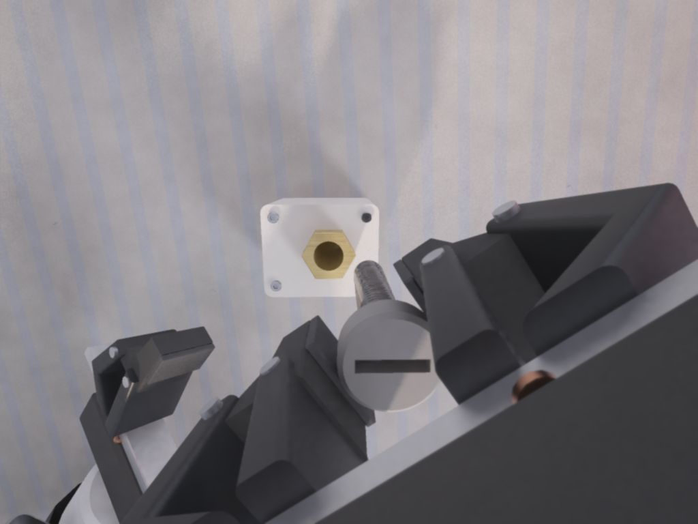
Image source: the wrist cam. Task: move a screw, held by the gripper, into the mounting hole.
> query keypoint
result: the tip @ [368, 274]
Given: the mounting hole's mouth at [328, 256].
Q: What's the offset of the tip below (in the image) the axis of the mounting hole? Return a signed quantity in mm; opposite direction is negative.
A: 5
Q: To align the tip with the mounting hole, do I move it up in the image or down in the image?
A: up
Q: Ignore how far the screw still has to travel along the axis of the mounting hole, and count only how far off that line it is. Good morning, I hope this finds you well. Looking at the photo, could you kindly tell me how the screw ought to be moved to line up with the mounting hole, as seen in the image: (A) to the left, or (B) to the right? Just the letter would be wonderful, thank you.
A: A
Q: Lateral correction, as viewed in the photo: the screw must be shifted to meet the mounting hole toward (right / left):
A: Left
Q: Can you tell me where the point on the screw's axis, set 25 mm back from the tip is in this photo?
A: [373, 293]
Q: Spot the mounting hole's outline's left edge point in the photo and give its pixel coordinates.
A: [313, 256]
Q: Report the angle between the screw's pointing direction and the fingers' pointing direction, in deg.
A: 0
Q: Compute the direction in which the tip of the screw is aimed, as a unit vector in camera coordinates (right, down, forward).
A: [-0.02, -0.22, 0.97]
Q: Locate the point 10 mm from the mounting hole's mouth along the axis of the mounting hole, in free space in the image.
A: [327, 261]
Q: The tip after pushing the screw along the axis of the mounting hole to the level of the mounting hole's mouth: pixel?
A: [366, 266]
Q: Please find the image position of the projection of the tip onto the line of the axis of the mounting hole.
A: [327, 262]
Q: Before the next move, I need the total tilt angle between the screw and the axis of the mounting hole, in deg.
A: 0
